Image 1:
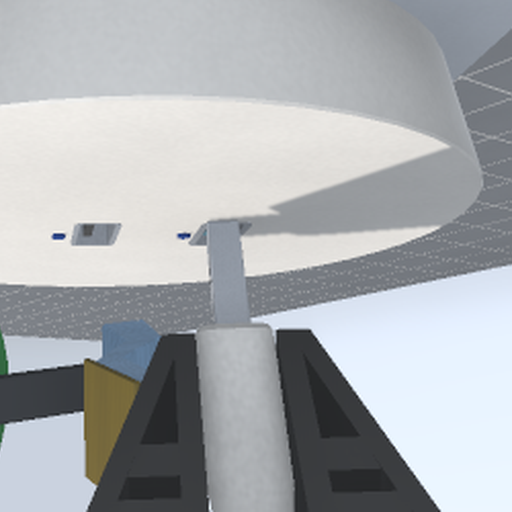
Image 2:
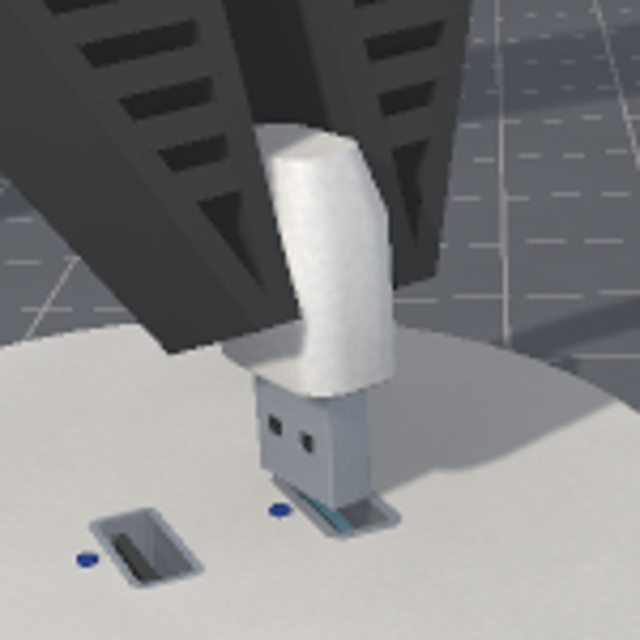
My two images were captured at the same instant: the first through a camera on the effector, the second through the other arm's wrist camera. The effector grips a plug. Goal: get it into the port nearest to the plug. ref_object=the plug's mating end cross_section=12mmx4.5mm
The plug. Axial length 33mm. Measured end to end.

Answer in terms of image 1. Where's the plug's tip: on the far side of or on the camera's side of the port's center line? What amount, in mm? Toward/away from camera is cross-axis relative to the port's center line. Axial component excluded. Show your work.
Image 1: tip at x=221, y=230, port at x=218, y=234
Image 2: tip at x=315, y=482, port at x=334, y=498
Let g be the gap along the axis, d the offset away from image 1's camera, and s the offset to the right in image 1
s ≈ 0.5 mm
In image 1 it looks -0.4 mm out along the axis: 0.98 g + 0.19 d = -0.4
In image 2 it looks -1.6 mm across the axis (right is positive): 0.59 d + 0.81 s = -1.6
Solving: g = 0.3 mm, d = -3.4 mm
So: 3.4 mm to the camera's side

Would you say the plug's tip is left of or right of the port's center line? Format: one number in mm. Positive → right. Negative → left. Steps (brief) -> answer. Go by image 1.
Tip at x=221, y=230, port at x=218, y=234
Gap along the axis ≈ 0.2 mm
Pushed straight in, it lands at x=221, y=228
Its miss has a component of 3.1 px right
Scale that way ≈ 6.76 px/mm
Offset = 3.1 / 6.76 = 0.5 mm
So: +0.5

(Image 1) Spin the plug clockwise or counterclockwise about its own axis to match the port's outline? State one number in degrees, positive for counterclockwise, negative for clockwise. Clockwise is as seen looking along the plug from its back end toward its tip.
-10
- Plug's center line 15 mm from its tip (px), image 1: x=235, y=361
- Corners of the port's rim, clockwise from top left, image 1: x=209, y=223, x=245, y=223, x=227, y=243, x=194, y=244
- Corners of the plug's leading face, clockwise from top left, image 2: x=260, y=468, x=299, y=454, x=374, y=497, x=333, y=512
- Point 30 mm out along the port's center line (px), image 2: x=313, y=187
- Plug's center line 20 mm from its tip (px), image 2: x=300, y=282
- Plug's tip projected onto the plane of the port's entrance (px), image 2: x=315, y=484
